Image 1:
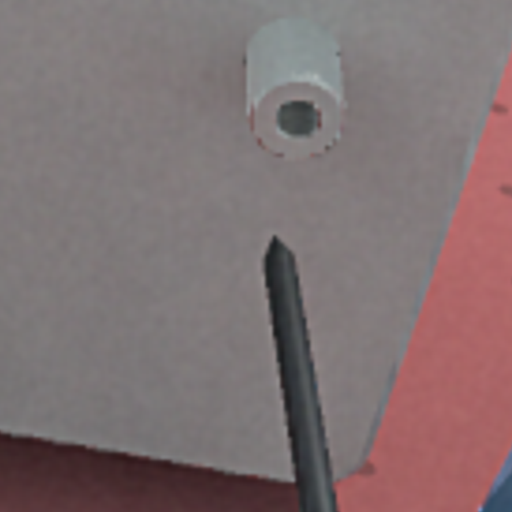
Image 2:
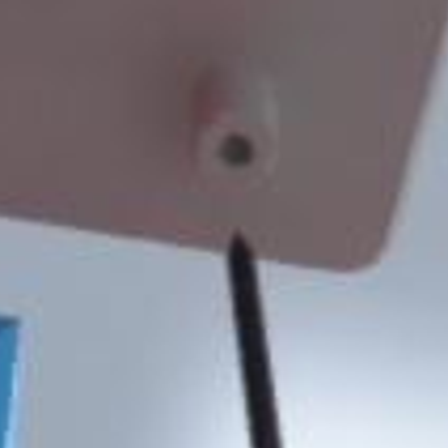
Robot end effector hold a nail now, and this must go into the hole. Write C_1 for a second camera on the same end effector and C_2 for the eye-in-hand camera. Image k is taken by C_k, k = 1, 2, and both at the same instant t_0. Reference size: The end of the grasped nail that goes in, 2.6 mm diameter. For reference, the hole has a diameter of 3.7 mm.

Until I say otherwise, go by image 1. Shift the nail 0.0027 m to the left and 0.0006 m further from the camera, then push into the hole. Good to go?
Not yet. That move goes the wrong way. Swing the nail's tail end 2.7 degrees to the left and 4.2 degrees further from the camera, pivoting on its tip. Shift the nail 0.0027 m to the right and 0.0006 m further from the camera. Then slide it straight in.
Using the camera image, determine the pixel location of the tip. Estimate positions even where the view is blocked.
[275, 237]
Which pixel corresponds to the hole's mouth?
[297, 120]
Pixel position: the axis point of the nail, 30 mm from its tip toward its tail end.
[308, 447]
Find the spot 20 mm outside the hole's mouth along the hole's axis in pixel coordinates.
[309, 247]
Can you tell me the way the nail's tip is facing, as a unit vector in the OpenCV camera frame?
[-0.09, -0.47, 0.88]
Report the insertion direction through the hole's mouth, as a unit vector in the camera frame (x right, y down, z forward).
[-0.04, -0.53, 0.84]
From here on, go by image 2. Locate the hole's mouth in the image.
[234, 152]
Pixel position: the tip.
[237, 233]
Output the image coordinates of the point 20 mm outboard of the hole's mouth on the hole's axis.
[234, 264]
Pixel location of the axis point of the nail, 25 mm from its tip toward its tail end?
[261, 409]
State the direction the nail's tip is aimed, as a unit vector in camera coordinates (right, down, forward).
[-0.10, -0.58, 0.81]
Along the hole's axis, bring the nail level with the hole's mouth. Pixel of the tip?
[236, 128]
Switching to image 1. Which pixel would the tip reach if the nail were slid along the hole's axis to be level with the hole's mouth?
[267, 116]
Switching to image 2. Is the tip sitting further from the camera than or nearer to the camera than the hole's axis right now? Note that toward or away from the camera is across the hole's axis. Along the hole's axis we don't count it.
nearer
